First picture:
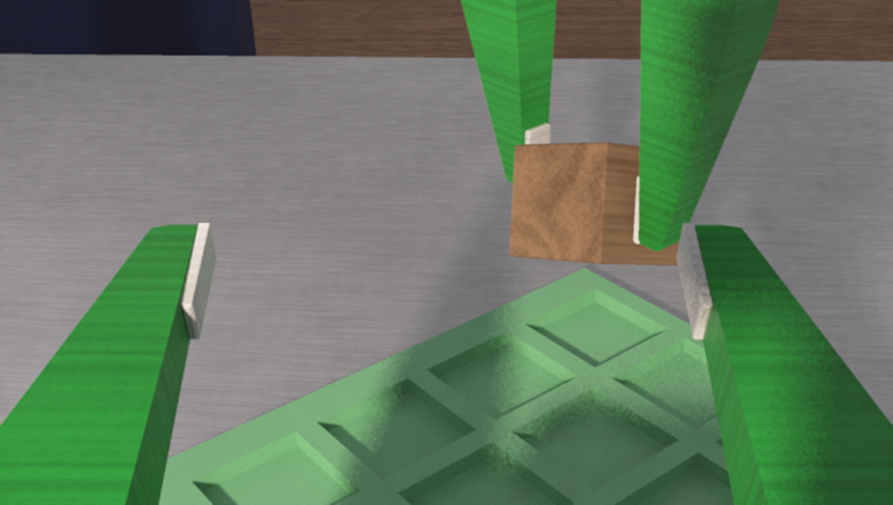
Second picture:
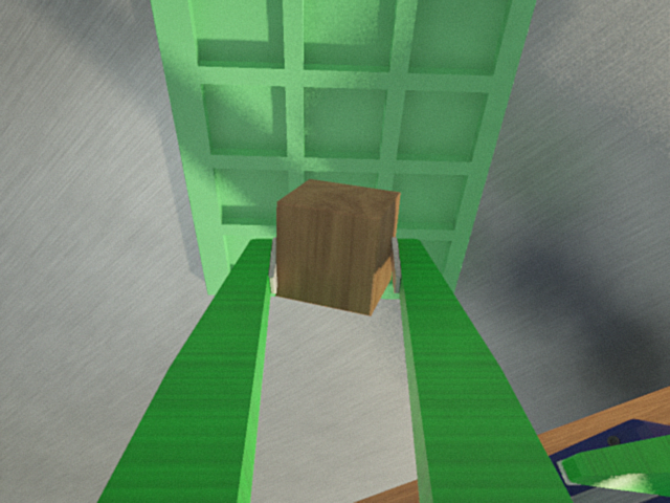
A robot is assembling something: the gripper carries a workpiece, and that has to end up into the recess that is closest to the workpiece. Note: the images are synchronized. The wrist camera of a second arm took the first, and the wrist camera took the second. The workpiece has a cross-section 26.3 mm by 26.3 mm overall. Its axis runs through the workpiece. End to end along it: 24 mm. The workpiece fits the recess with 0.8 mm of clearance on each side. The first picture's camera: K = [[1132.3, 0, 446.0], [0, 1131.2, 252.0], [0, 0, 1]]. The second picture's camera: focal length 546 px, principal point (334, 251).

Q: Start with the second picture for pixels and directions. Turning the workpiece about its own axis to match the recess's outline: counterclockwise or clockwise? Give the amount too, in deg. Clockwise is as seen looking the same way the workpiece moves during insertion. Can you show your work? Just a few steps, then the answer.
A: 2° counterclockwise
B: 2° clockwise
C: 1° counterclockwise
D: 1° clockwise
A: Across its leading end, its midline runs from (308, 221) to (395, 236)
Matched to the recess, that would run from (308, 220) to (395, 238)
So it's rolled about 2° counterclockwise
Answer: B
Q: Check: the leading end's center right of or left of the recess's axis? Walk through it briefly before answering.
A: Leading end at (351, 229), recess at (343, 125)
Gap along the axis ≈ 49.9 mm
Pushed straight in, it lands at (348, 134)
Its miss has a component of 4.2 px right
Scale that way ≈ 2.85 px/mm
Offset = 4.2 / 2.85 = 1.5 mm
Answer: Right
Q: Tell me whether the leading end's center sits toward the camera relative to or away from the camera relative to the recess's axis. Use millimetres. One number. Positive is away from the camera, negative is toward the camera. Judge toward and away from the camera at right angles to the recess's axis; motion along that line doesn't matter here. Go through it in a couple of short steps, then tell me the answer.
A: The second picture: leading end at (351, 229), recess at (343, 125)
The first picture: leading end at (596, 261), recess at (594, 435)
Let g be the gap along the axis, d the offset away from the second picture's camera, and s the offset to the right in the second picture
s ≈ 1.5 mm
In the second picture it looks 29.1 mm out along the axis: 0.52 g + 0.85 d - 0.01 s = 29.1
In the first picture it looks 36.8 mm out along the axis: 0.78 g - 0.48 d - 0.4 s = 36.8
Solving: g = 50.1 mm, d = 3.6 mm
Answer: 3.6
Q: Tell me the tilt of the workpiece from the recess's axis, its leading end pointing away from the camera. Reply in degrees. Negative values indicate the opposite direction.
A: 23
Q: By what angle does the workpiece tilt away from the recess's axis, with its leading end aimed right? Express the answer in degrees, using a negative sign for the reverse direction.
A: 17
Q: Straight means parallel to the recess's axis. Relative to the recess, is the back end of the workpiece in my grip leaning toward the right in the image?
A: No
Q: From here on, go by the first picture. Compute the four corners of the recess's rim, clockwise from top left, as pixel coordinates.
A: (511, 431), (594, 386), (678, 440), (593, 491)
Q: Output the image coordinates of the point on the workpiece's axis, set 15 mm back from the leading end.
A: (599, 191)
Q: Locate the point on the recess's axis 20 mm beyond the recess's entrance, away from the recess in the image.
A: (597, 366)
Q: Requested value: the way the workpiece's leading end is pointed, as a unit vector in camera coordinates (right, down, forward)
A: [-0.05, 1.00, 0.02]
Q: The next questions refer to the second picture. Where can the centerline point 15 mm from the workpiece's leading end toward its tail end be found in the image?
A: (335, 247)
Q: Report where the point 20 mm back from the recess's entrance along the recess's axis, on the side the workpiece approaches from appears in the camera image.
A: (344, 158)
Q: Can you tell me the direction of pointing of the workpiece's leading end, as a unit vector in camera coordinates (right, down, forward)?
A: [0.31, -0.36, 0.88]
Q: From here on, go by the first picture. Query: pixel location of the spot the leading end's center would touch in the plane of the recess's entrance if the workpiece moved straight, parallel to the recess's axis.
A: (588, 445)
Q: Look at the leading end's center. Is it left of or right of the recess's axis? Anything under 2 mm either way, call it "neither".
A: neither
